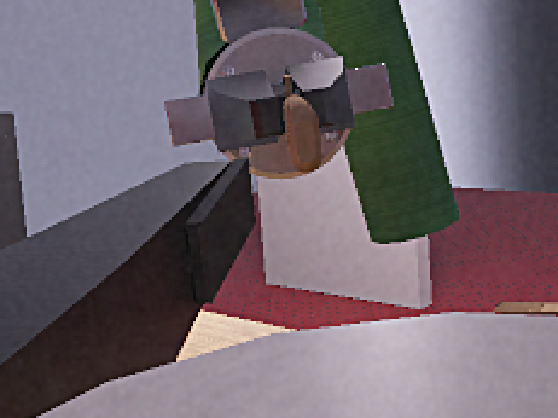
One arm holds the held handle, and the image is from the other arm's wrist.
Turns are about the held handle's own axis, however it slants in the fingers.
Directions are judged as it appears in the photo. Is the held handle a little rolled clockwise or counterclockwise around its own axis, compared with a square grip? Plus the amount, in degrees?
clockwise, 4°
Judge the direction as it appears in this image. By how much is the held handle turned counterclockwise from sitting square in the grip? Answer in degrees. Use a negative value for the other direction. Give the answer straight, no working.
-4
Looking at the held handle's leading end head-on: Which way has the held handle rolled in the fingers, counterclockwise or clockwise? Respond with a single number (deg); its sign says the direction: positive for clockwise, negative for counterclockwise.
4
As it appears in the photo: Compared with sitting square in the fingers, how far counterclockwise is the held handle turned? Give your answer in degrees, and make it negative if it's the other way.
-4
